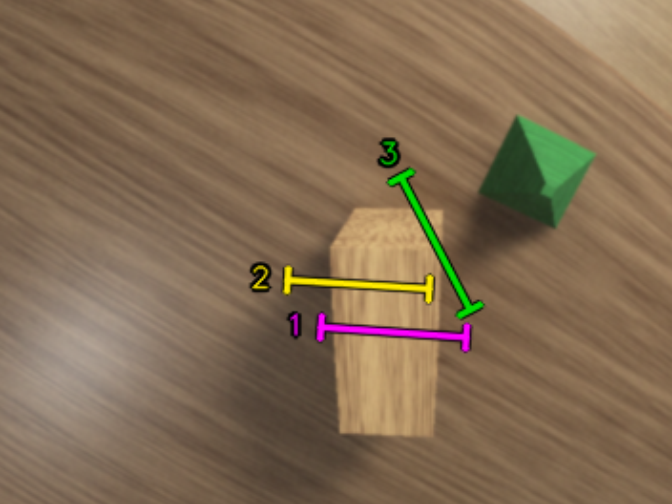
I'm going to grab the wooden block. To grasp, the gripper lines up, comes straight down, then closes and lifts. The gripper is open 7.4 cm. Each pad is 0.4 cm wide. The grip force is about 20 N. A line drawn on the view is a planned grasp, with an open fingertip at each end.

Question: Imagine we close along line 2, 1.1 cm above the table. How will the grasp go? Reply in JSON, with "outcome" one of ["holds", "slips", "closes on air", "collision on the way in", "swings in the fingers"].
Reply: {"outcome": "collision on the way in"}
